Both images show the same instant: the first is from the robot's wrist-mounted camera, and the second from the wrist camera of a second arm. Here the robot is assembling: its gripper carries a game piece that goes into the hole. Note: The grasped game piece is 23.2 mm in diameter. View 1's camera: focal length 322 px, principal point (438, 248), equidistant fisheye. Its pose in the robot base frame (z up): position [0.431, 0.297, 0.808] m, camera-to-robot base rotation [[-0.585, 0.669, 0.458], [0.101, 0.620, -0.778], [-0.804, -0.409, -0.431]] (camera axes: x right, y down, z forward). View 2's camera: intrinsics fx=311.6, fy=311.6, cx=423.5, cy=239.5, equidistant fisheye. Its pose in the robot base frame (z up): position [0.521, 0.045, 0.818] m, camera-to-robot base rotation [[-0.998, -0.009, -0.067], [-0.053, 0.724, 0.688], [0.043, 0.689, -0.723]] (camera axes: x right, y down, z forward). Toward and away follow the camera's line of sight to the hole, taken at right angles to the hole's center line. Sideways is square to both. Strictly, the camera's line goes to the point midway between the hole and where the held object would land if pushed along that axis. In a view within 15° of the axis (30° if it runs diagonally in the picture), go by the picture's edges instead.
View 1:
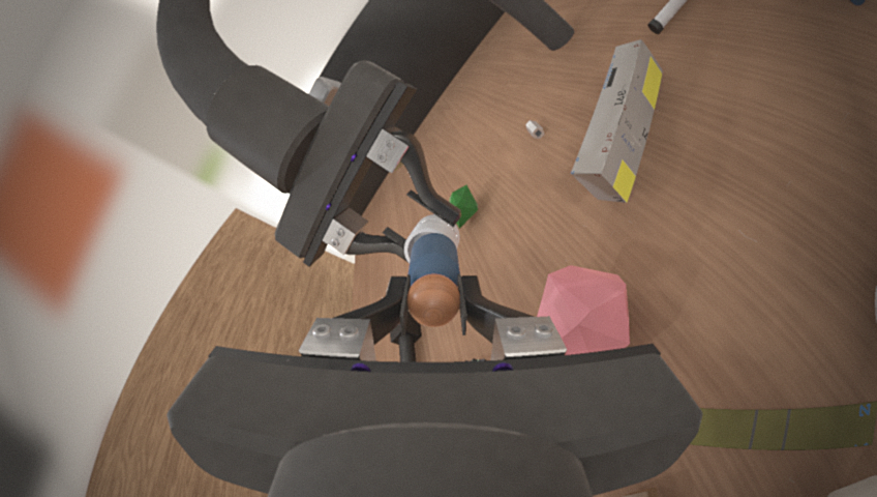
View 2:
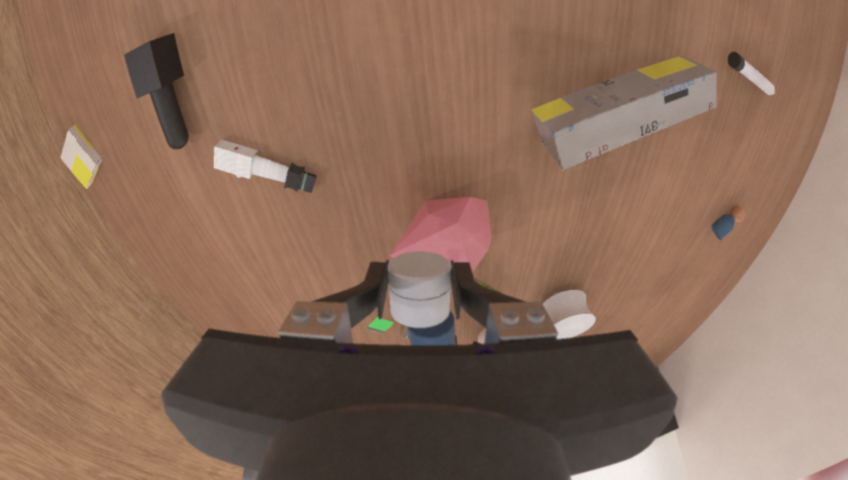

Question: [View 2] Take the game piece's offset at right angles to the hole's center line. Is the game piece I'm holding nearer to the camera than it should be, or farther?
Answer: It's farther than it should be.
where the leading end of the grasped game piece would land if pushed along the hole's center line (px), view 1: (437, 247)

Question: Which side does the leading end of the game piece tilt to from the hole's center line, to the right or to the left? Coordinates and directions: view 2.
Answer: left
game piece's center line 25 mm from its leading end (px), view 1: (434, 279)
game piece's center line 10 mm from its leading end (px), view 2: (431, 333)
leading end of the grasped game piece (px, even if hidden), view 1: (434, 253)
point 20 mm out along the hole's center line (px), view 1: (420, 270)
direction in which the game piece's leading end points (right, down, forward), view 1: [-0.01, -0.43, 0.90]
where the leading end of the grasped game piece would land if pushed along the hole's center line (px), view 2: (430, 307)
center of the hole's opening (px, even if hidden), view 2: (420, 309)

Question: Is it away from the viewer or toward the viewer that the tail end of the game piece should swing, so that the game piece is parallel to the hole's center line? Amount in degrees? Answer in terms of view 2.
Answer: 9.6 degrees toward

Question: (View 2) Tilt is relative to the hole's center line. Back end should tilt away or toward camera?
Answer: toward
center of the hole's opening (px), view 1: (429, 252)
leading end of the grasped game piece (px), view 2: (430, 319)
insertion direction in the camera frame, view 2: [0.00, -0.93, -0.38]

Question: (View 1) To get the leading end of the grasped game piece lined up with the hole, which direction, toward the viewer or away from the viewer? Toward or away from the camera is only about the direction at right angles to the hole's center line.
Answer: away

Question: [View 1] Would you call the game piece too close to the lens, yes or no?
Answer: Yes
